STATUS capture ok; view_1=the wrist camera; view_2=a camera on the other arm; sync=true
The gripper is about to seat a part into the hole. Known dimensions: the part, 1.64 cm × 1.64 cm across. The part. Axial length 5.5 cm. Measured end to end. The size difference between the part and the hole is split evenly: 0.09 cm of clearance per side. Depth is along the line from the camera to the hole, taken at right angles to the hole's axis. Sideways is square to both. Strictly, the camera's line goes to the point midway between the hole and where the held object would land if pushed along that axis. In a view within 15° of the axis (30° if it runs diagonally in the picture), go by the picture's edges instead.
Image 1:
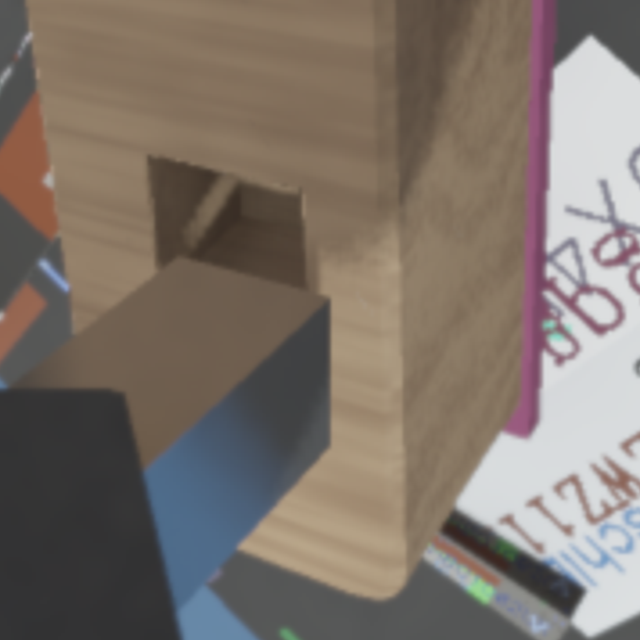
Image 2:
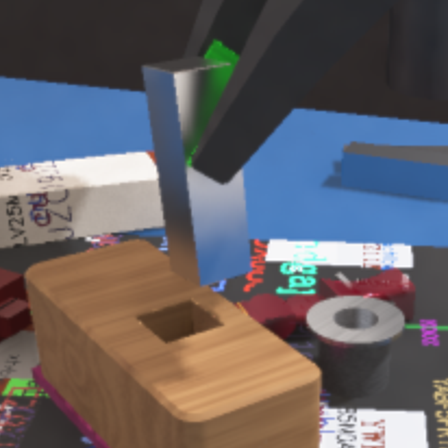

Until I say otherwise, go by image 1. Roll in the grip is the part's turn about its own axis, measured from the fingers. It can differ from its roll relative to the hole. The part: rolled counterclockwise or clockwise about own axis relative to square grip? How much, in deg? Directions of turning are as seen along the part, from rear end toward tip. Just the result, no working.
Counterclockwise, 10°
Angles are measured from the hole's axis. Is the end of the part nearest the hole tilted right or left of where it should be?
right
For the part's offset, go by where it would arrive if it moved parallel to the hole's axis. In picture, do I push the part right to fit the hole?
No
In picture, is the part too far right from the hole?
Yes
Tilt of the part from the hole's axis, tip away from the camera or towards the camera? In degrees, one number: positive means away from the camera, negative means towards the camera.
5
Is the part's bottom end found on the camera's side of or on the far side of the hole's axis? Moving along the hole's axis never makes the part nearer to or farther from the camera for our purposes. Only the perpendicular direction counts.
Camera's side
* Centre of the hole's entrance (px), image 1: [226, 247]
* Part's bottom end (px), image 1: [255, 349]
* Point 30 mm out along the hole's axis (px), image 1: [64, 411]
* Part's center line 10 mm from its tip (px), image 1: [201, 398]
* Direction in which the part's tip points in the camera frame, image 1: [0.59, -0.35, 0.72]
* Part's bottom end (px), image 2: [211, 272]
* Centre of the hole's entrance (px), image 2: [179, 320]
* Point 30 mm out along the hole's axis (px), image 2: [171, 219]
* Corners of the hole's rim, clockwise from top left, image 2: [134, 316], [191, 299], [224, 324], [166, 342]
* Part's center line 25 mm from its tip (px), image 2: [200, 183]
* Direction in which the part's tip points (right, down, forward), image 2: [0.04, 0.86, 0.51]
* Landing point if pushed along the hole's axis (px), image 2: [213, 312]
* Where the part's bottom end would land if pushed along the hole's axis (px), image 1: [314, 281]
